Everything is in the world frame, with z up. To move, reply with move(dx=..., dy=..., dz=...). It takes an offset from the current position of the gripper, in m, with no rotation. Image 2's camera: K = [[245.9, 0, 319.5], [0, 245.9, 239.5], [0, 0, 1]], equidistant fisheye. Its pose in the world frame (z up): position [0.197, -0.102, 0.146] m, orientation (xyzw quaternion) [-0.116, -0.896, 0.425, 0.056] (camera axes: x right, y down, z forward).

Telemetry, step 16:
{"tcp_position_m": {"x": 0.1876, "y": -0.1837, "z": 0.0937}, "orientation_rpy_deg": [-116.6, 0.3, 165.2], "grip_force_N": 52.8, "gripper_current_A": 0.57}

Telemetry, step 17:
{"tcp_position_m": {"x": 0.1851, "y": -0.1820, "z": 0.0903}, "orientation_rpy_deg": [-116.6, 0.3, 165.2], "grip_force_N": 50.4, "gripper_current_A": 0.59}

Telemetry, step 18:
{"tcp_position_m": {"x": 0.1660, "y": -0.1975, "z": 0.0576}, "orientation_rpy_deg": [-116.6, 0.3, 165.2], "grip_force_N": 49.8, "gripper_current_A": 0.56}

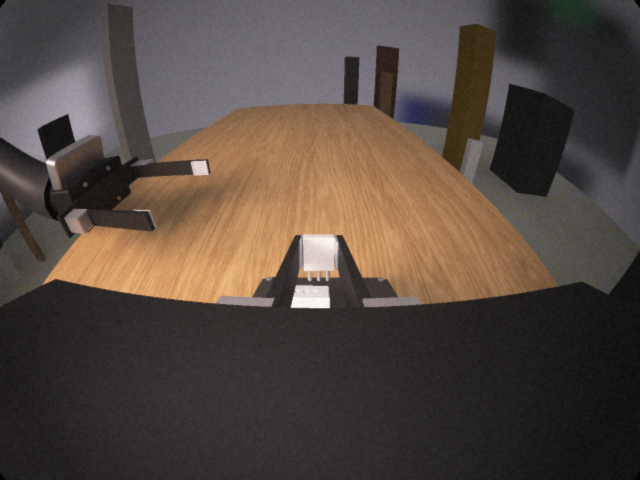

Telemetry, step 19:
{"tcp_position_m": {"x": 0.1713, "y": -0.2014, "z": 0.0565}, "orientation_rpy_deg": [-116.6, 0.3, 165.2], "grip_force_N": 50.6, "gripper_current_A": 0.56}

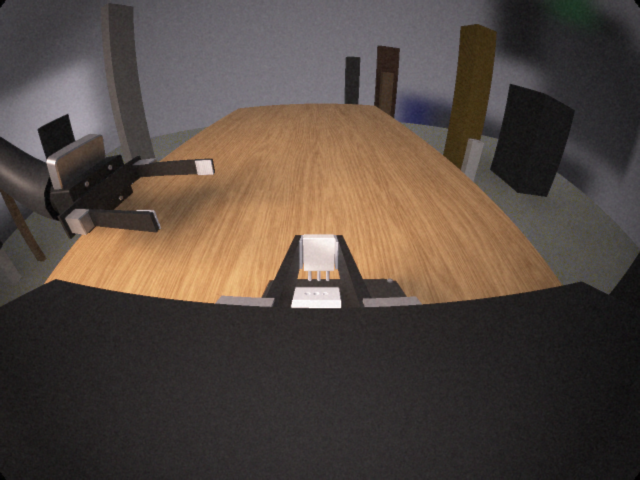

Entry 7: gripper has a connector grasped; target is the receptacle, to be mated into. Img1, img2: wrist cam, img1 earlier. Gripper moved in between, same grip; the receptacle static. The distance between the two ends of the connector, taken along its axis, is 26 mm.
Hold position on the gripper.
move(dx=0.0000, dy=0.0000, dz=0.0000)
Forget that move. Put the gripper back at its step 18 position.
move(dx=-0.0053, dy=0.0039, dz=0.0011)
